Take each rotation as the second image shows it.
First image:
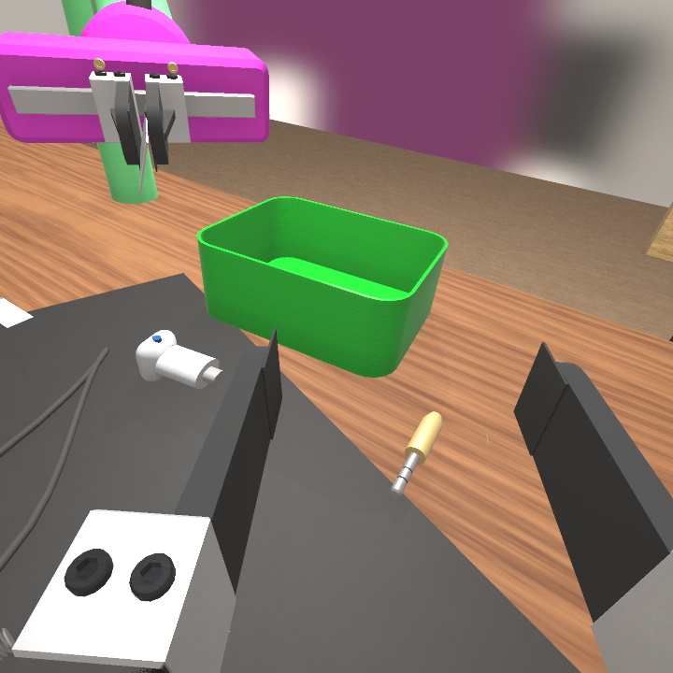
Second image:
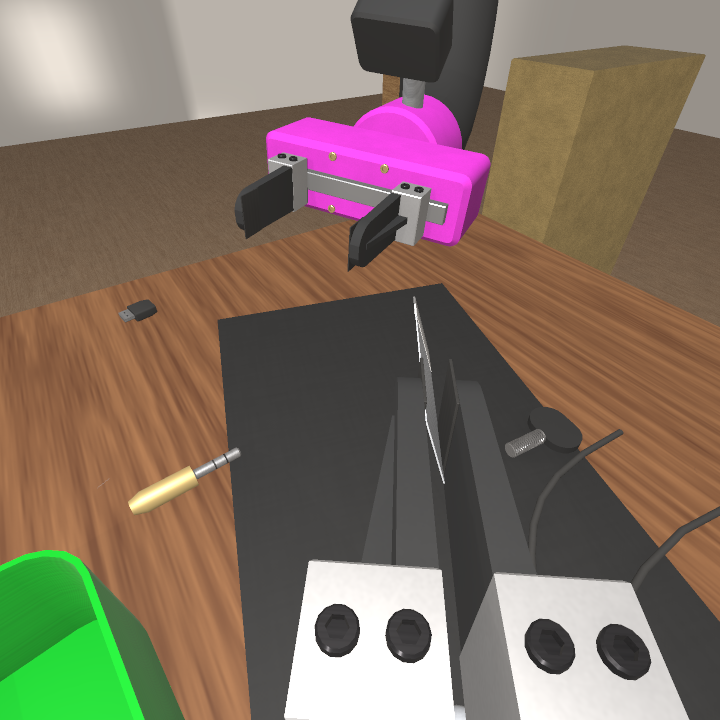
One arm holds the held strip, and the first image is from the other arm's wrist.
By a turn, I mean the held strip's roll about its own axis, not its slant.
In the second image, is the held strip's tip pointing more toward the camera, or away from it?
away

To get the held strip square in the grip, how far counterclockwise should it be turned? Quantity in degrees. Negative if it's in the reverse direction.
-18

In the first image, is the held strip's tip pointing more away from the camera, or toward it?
toward

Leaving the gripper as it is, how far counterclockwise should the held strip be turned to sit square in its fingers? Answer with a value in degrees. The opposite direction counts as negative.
-18
